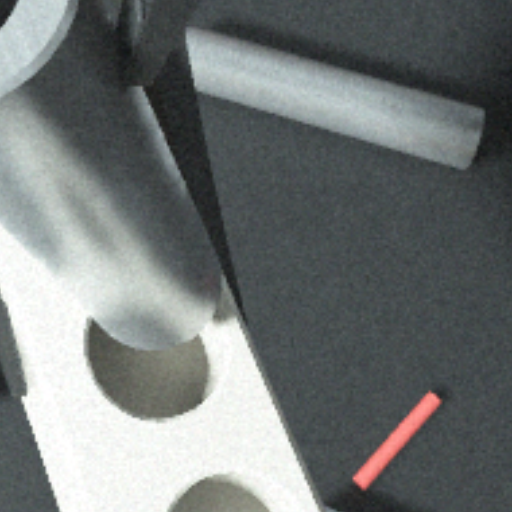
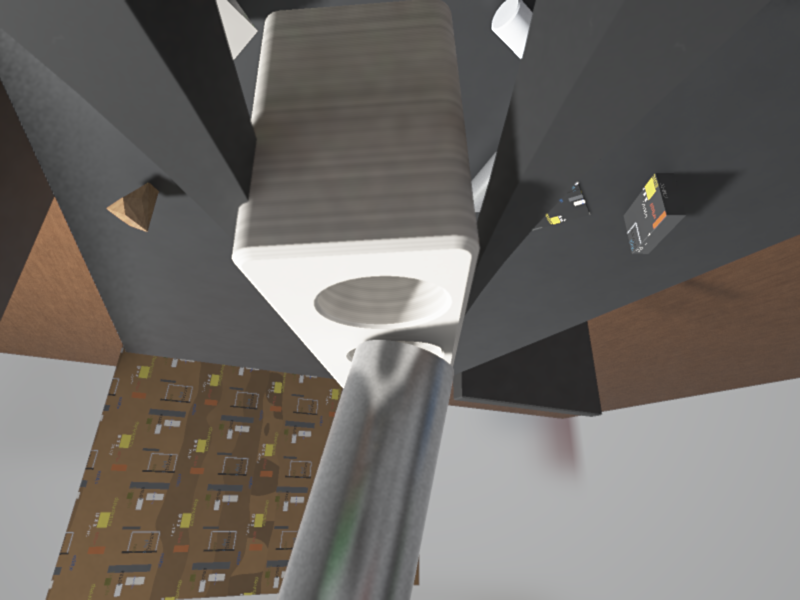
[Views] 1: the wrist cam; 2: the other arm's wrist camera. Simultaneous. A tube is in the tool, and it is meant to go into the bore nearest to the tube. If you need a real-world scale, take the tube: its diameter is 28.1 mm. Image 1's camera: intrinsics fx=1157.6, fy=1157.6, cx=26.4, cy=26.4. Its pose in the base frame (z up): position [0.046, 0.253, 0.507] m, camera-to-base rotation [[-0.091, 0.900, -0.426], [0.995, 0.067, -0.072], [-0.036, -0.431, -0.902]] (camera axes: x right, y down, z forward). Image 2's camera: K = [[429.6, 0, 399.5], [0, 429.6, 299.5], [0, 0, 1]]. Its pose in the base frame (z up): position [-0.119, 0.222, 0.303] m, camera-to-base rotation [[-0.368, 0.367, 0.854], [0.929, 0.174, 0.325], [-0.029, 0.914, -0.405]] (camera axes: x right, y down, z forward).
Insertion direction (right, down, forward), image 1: [-0.02, 0.44, 0.90]
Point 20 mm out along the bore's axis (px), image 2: (397, 423)
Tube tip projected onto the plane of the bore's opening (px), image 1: (150, 286)
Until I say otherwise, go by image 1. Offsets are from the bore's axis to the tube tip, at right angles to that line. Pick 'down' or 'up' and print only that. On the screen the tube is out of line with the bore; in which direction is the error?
up
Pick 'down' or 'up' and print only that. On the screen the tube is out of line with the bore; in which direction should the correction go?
down
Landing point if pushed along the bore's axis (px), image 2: (403, 344)
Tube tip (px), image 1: (153, 280)
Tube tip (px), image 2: (404, 362)
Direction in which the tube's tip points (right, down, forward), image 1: [0.26, 0.43, 0.87]
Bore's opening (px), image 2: (395, 356)
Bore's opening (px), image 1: (157, 344)
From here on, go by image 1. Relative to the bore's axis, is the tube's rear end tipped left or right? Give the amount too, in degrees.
16° left
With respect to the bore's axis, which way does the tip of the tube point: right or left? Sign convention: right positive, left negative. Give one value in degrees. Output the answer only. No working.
16
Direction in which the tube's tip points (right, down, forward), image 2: [0.24, -0.85, 0.46]
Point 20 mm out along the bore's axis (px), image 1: (170, 324)
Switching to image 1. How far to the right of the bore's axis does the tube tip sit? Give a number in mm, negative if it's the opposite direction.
-0.8
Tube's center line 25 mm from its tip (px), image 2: (381, 454)
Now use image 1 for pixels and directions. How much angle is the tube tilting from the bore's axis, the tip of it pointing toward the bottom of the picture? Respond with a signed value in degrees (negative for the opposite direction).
0
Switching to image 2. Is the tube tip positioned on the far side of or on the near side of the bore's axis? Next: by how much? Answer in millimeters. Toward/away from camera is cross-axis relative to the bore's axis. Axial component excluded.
11.6 mm to the near side
